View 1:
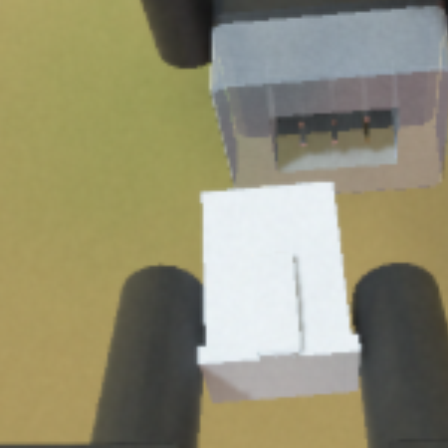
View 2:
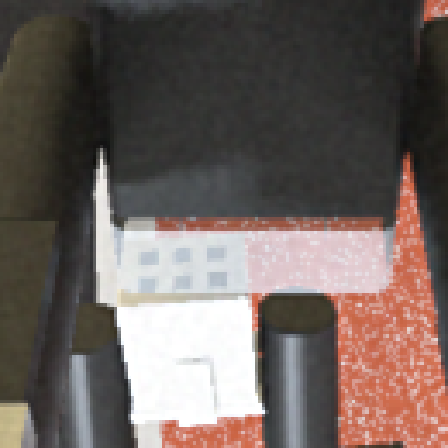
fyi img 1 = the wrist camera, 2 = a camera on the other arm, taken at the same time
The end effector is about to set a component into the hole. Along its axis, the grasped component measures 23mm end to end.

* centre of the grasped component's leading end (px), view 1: x=270, y=210
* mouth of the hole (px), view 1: x=335, y=141
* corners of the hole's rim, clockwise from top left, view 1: x=268, y=117, x=398, y=107, x=396, y=163, x=277, y=172
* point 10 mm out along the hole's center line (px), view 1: x=338, y=205
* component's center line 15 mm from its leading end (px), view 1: x=277, y=318
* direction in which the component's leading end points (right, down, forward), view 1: [-0.06, -0.86, 0.50]
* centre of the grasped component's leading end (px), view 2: x=182, y=268
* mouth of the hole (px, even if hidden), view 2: x=253, y=211
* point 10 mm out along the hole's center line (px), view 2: x=252, y=268
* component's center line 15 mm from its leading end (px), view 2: x=192, y=345
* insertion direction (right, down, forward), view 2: [0.00, -0.81, -0.59]
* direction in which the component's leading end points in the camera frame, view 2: [-0.05, -0.81, -0.59]
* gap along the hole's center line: 10.1 mm
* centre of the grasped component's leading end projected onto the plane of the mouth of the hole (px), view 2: x=179, y=210
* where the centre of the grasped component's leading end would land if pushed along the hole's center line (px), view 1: x=269, y=146
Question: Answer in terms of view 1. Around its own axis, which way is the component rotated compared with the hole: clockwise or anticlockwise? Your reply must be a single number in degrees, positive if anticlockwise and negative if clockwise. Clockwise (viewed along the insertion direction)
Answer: -2.5
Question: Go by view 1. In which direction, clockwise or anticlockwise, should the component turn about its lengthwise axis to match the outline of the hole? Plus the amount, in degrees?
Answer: 2.5° anticlockwise
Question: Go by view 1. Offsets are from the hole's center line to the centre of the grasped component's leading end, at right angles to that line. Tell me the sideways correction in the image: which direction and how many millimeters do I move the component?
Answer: Right, 8.5 mm
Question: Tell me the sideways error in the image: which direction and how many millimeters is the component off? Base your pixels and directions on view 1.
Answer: Left, 8.5 mm
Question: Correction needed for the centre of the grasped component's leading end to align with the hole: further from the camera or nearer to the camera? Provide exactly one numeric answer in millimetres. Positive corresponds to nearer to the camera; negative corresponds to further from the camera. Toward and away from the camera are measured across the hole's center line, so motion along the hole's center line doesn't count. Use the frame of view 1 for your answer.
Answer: 0.5
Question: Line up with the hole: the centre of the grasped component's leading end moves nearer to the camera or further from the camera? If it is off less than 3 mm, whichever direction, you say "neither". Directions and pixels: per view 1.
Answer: neither
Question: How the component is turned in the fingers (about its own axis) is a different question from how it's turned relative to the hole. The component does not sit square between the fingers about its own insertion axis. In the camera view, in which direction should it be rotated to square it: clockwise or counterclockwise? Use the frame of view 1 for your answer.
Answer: Clockwise
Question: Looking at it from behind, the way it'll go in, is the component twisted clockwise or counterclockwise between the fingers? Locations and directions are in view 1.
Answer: counterclockwise
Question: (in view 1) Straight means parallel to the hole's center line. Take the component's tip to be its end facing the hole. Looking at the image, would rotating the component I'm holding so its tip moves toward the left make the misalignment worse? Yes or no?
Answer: Yes
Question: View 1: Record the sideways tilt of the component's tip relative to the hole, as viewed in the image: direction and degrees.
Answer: Left, 3.0°
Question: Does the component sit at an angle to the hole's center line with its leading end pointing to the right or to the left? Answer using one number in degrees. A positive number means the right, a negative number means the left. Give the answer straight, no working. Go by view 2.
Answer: -3.0
